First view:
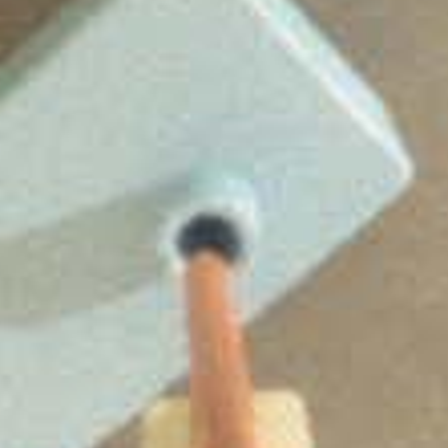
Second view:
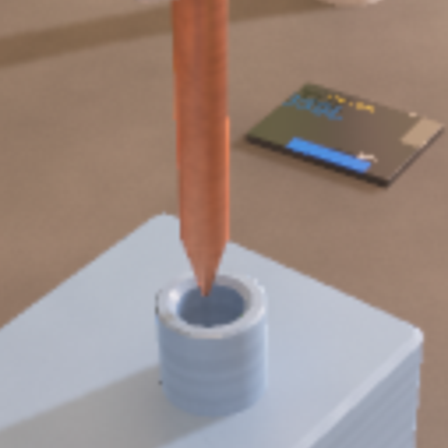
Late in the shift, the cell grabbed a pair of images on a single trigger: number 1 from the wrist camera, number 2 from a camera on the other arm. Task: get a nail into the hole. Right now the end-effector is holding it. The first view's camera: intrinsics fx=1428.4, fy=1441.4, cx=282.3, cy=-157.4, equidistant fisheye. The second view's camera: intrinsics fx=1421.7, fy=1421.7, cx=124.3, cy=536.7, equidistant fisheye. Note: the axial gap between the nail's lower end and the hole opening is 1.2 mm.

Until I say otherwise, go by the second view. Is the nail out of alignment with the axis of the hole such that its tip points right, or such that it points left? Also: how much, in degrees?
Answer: left, 2°
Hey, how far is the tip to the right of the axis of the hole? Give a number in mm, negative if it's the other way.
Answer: -0.5
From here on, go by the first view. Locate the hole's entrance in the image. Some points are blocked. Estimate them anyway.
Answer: (206, 247)
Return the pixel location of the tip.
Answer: (202, 252)
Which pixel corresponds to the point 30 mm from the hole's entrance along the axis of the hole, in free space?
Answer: (209, 347)
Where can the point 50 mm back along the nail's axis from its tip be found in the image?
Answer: (225, 436)
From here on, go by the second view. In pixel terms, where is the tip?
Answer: (205, 293)
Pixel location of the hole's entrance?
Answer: (210, 300)
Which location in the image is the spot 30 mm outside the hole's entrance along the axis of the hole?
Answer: (196, 84)
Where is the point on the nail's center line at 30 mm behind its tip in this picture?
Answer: (200, 73)
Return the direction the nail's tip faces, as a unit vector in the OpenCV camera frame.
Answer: [0.05, 0.68, 0.73]
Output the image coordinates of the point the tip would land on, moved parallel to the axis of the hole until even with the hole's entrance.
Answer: (206, 301)
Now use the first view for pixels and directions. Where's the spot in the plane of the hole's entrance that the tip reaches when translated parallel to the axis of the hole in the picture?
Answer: (202, 248)
